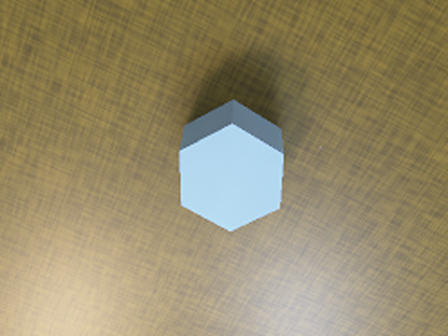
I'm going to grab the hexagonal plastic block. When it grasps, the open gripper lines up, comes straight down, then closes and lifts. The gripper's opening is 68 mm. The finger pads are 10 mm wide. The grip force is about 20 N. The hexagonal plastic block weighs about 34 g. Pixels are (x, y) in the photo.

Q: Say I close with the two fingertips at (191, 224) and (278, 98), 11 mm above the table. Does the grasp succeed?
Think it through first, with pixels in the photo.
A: Way in: clear.
The fingers overlap it by 14 mm from their tips.
Width at the pads: 41 mm
Once gripped, the pads press on it head-on.
Weight: about 34 g
Center of mass: (231, 166), 0 mm horizontally from the middle of where it's gripped
The pads can hold that.
Answer: Yes.
